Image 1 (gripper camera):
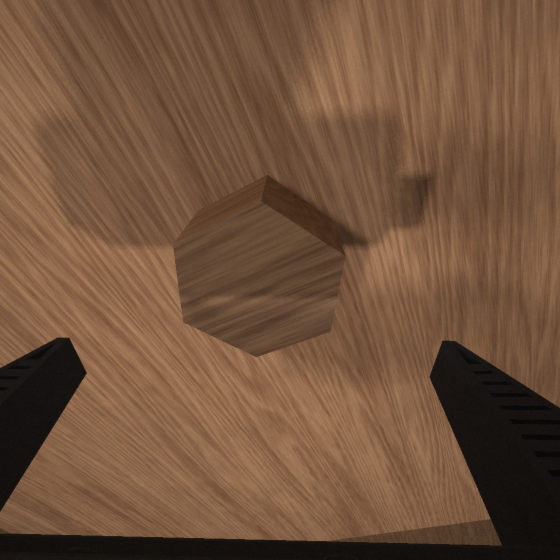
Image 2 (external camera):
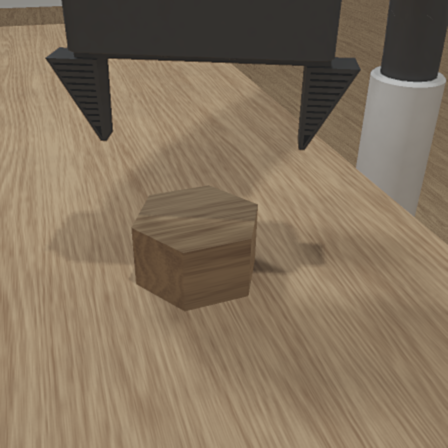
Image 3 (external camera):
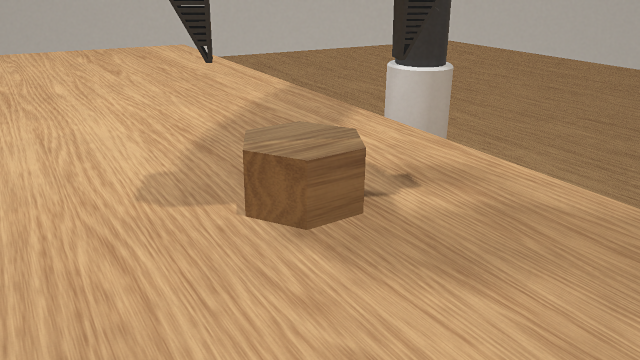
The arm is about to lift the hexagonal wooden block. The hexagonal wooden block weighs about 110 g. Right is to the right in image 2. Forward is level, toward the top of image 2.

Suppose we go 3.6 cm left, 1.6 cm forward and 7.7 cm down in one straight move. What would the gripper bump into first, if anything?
The hexagonal wooden block
